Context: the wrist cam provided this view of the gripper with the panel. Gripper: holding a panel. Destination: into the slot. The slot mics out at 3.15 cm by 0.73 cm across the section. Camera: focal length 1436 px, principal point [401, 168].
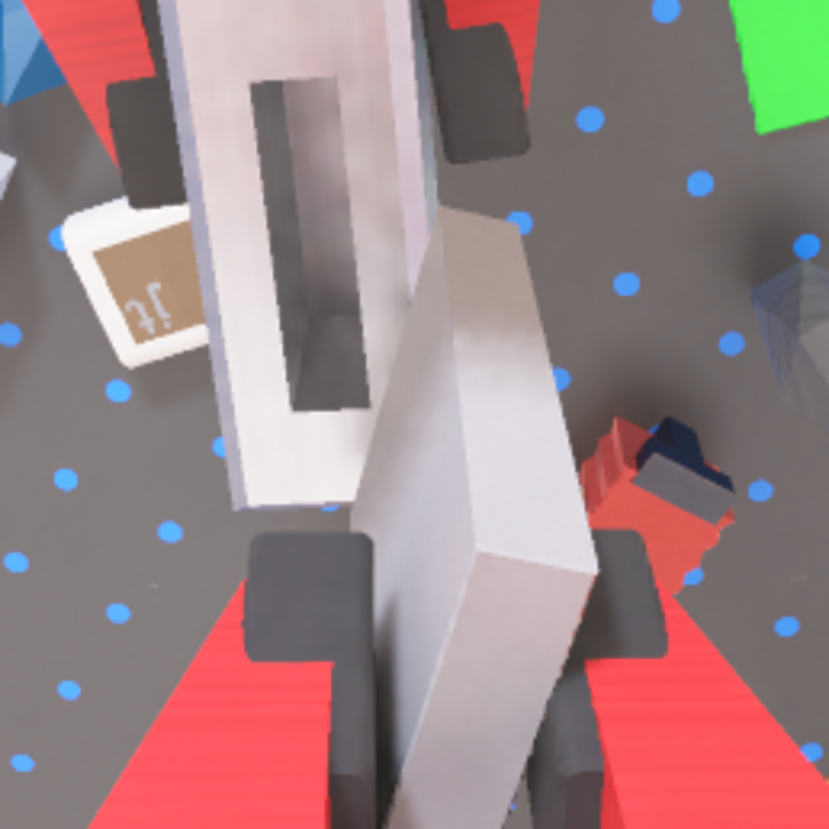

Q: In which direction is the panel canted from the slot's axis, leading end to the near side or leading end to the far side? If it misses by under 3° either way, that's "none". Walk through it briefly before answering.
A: If it were straight, the panel would be seen about 30° from end-on
It's seen about 30° from end-on
Its rear end leans 30 - 30 = 0°
=> none
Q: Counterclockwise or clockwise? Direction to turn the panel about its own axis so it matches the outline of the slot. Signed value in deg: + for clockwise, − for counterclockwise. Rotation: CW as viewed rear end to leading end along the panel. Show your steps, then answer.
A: Across its leading end, its midline runs from [392, 365] to [468, 382]
Matched to the slot, that would run from [391, 377] to [469, 370]
So it's rolled about 19° clockwise
=> -19
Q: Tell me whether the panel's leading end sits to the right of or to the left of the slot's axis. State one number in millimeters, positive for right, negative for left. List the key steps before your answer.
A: Leading end at [430, 373], slot at [312, 252]
Gap along the axis ≈ 3.2 mm
Pushed straight in, it lands at [430, 355]
Its miss has a component of 129.3 px right
Scale that way ≈ 11.48 px/mm
Offset = 129.3 / 11.48 = 11.3 mm
=> 11.3
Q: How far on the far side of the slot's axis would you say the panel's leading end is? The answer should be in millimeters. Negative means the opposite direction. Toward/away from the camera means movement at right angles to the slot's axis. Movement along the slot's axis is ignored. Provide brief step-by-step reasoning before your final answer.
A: Leading end at [430, 373], slot at [312, 252]
Gap along the axis ≈ 3.2 mm
Pushed straight in, it lands at [430, 355]
Its miss has a component of 88.3 px to the far side
Scale that way ≈ 10.23 px/mm
Offset = 88.3 / 10.23 = 8.6 mm
=> 8.6
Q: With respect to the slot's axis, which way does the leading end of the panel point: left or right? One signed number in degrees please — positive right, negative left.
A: -3
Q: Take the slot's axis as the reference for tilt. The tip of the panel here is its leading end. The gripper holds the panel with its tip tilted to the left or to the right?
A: The tip is tilted to the left.
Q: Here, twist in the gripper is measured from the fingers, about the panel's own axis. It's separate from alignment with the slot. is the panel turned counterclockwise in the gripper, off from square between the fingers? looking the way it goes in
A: no
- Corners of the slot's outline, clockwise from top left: [248, 82], [336, 76], [371, 408], [290, 413]
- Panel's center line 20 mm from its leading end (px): [440, 510]
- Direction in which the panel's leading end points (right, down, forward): [-0.02, -0.37, 0.93]
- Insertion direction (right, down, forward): [0.04, -0.37, 0.93]
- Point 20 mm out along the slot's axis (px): [287, 369]
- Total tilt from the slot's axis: 3°
